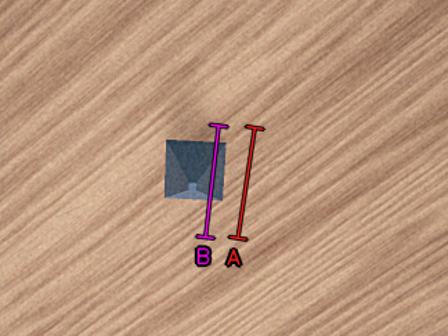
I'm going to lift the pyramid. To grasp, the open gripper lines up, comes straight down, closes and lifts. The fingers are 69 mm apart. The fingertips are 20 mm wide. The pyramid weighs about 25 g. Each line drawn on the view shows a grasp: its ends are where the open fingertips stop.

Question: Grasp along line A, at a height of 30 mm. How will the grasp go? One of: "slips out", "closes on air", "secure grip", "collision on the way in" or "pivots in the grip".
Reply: closes on air
